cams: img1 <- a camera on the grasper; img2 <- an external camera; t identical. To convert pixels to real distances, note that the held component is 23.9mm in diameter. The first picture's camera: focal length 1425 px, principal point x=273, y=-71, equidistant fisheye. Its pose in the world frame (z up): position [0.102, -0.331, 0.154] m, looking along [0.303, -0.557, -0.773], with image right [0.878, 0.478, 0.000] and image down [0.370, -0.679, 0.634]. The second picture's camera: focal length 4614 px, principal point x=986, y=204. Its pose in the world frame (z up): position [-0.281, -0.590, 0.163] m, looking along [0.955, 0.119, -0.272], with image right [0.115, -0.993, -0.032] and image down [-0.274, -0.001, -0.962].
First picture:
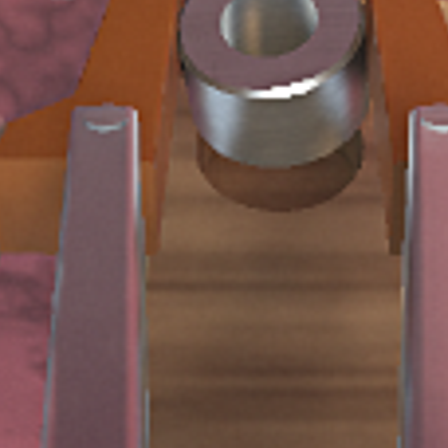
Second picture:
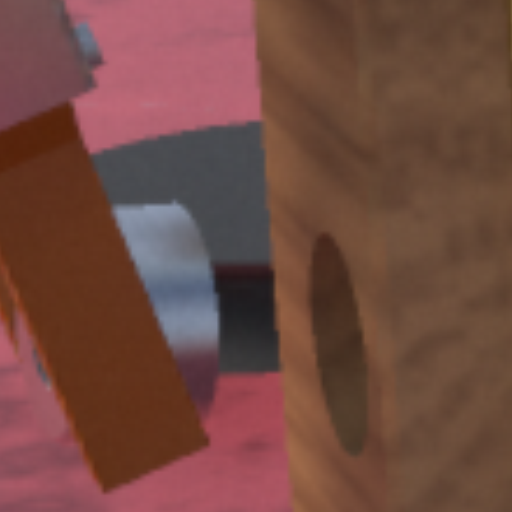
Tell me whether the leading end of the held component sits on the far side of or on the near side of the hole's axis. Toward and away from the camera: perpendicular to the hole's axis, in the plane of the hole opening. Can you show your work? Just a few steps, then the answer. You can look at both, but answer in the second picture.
The second picture: leading end at x=182, y=316, hole at x=338, y=344
The first picture: leading end at x=280, y=94, hole at x=279, y=146
Let g be the gap along the axis, d the offset away from the second picture's camera, and s the offset downward in the second picture
s ≈ -5.2 mm
In the second picture it looks 15.6 mm out along the axis: 0.98 g + 0.22 d = 15.6
In the first picture it looks 0.1 mm across the axis (right is positive): 0.95 d - 0.3 s = 0.1
Solving: g = 16.3 mm, d = -1.5 mm
So: Near side
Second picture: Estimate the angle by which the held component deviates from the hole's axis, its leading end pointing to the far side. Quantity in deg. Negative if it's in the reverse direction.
+7
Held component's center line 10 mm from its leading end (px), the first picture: x=272, y=44
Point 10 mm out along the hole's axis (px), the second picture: x=246, y=358
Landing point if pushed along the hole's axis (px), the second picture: x=334, y=295
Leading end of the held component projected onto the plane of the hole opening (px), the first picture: x=280, y=175
